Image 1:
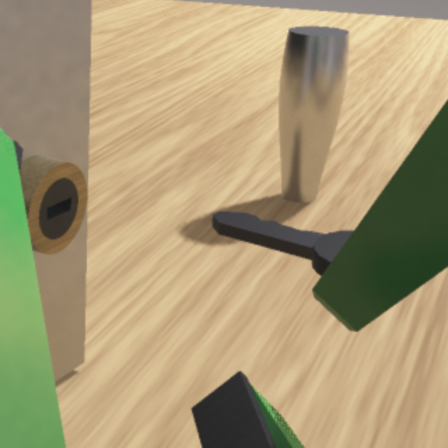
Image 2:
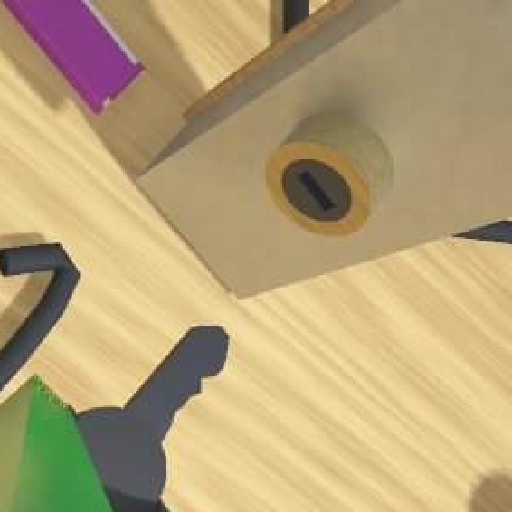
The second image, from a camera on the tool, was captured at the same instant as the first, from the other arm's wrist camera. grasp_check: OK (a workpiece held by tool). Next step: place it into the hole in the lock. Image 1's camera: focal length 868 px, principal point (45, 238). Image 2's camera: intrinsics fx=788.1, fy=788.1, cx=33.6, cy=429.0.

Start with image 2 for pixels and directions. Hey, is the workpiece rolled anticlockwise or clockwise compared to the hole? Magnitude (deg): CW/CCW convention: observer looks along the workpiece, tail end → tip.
0°
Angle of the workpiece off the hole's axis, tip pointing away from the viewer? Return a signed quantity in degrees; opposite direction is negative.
0
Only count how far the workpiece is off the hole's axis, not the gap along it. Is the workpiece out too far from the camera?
No
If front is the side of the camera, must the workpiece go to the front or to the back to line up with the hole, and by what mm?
To the back, 6.9 mm.
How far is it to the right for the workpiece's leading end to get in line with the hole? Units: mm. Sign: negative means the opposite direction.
-2.5
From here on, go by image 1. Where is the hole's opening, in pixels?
(58, 208)
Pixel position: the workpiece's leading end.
(215, 218)
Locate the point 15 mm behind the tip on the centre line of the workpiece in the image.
(288, 238)
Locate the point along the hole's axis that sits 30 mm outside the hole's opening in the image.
(176, 243)
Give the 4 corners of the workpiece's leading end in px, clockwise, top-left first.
(212, 214), (219, 211), (218, 222), (211, 226)
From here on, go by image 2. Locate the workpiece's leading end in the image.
(220, 331)
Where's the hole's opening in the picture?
(315, 191)
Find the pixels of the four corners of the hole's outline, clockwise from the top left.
(296, 175), (307, 170), (335, 206), (324, 211)
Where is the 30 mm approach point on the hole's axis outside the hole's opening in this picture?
(222, 305)
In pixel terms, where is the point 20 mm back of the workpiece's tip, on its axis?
(145, 422)
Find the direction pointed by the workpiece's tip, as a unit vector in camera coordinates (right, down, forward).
[0.63, -0.72, 0.28]
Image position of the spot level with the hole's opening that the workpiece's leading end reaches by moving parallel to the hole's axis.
(345, 177)
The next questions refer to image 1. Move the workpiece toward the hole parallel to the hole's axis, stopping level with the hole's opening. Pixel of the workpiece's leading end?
(58, 177)
